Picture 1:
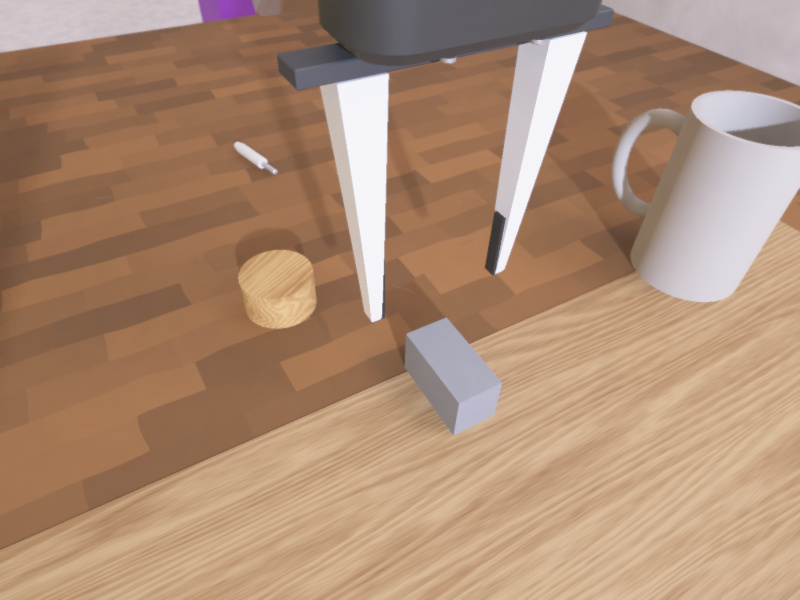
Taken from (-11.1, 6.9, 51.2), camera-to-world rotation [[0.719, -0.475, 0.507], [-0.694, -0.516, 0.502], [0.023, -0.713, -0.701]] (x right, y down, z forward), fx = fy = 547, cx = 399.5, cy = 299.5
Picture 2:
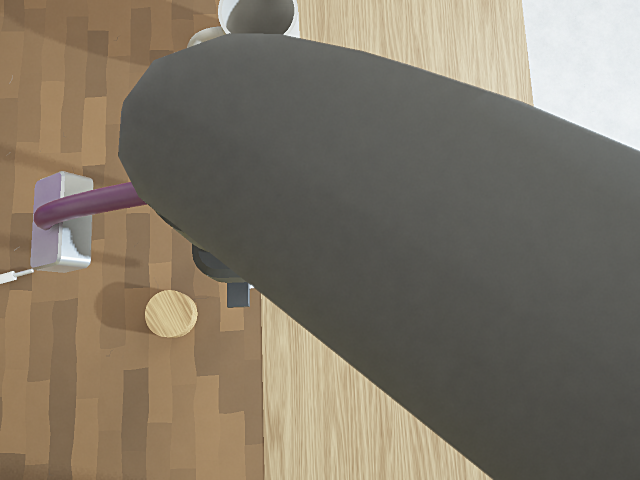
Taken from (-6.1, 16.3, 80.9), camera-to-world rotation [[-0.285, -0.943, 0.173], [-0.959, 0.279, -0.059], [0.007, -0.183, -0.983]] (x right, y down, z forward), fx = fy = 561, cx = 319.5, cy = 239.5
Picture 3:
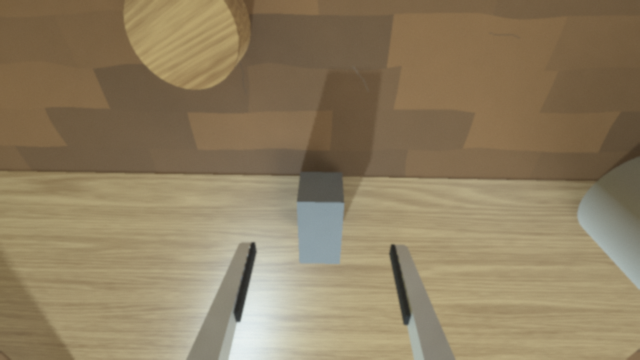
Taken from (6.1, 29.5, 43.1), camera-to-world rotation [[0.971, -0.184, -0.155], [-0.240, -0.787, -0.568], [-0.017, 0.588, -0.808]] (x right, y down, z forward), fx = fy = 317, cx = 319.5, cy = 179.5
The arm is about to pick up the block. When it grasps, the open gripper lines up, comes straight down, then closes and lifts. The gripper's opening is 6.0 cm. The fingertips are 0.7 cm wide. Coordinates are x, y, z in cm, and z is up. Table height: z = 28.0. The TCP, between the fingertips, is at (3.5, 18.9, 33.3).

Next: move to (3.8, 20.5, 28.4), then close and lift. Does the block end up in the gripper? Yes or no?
No
